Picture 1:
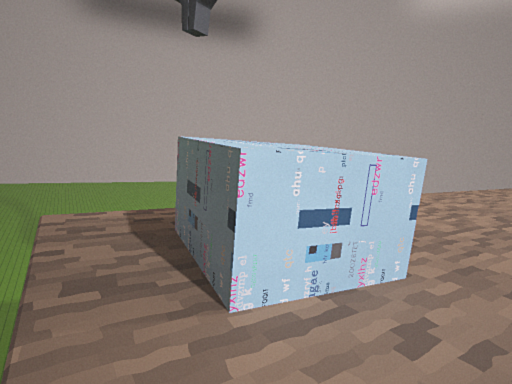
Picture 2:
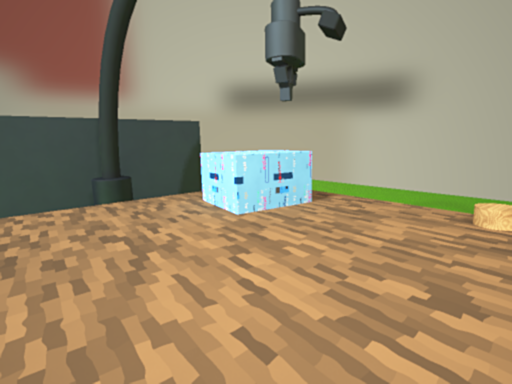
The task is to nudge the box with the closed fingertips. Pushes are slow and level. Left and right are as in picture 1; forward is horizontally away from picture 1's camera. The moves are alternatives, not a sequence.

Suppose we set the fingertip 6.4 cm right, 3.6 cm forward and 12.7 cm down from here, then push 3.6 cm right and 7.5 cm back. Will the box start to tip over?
No.

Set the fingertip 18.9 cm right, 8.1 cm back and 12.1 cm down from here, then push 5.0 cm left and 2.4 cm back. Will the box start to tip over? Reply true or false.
false

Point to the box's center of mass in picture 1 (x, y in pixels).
(280, 200)

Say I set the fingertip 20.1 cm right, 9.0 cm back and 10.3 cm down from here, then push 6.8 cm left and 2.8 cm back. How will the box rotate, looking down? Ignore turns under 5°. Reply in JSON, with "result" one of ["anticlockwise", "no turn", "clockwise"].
{"result": "clockwise"}

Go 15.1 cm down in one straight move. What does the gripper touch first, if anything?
The box
